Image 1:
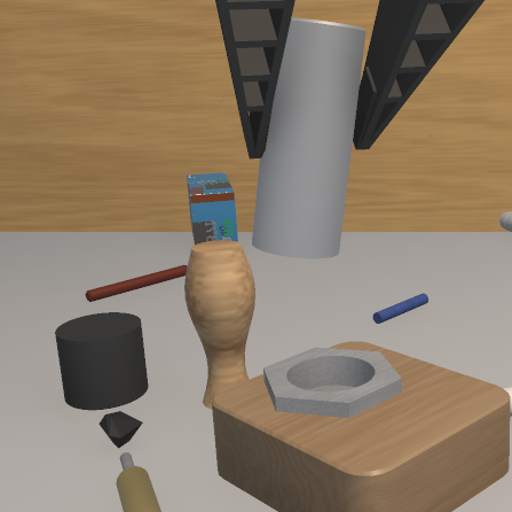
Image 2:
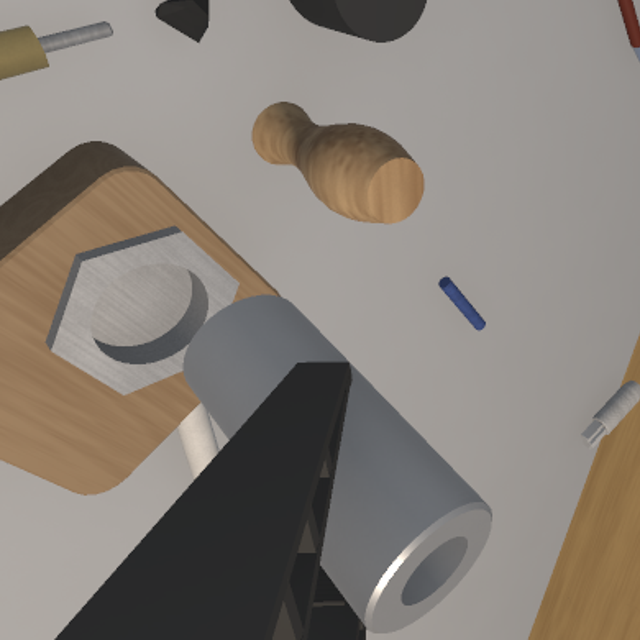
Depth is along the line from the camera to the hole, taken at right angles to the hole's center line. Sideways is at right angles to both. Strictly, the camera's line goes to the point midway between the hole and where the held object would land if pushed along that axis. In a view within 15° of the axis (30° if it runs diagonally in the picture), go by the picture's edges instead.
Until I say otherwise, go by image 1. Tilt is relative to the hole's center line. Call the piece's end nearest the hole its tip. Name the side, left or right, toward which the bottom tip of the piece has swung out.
left

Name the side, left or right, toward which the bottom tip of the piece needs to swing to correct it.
right

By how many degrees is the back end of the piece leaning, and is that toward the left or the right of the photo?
9°, toward the right.

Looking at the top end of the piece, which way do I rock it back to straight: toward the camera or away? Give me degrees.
Toward the camera, 2°

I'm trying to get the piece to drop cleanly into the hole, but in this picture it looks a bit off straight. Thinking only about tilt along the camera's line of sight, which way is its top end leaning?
Away from the camera

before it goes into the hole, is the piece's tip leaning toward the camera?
yes

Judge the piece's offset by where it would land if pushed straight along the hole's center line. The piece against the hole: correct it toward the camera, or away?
toward the camera

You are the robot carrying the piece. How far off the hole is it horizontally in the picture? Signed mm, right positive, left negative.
-9.9 mm

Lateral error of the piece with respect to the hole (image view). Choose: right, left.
Left

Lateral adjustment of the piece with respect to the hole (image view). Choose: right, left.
Right
